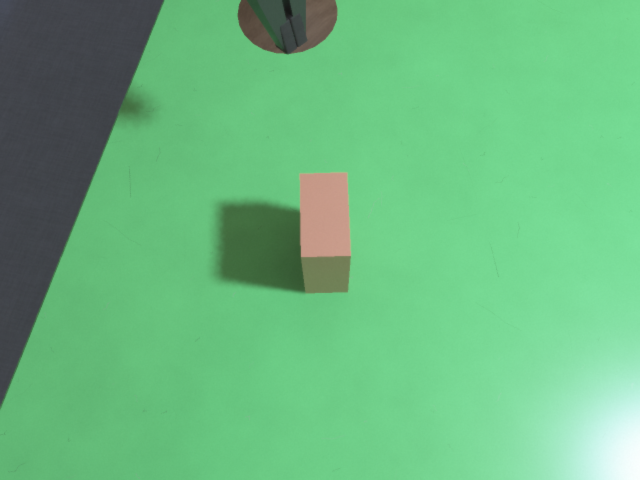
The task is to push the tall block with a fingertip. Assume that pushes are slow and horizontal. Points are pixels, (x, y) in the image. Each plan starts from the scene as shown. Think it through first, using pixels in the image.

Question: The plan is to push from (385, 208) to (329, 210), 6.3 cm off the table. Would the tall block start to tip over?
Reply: Center of mass: (325, 236)
The push is 6.3 cm up, and the edge of the base is 1.5 cm past the center of mass.
Tipping takes table friction over about 0.2, and most tables have more.
Answer: Yes.

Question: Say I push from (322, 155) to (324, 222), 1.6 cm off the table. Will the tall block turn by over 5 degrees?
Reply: Center of mass: (325, 236)
The line of the push goes through the center of mass.
That leaves almost no lever to turn it.
Answer: No

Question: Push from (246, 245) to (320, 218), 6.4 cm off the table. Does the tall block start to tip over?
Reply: Center of mass: (325, 236)
The push is 6.4 cm up, and the edge of the base is 1.5 cm past the center of mass.
Tipping takes table friction over about 0.2, and most tables have more.
Answer: Yes.
